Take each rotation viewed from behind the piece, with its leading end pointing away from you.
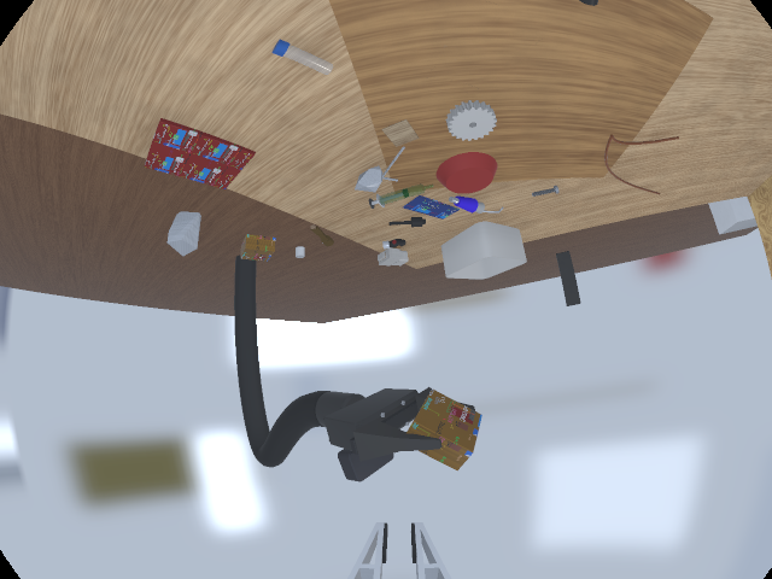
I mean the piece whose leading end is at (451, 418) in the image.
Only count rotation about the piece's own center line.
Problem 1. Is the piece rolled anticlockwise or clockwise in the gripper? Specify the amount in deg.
Clockwise, 17°
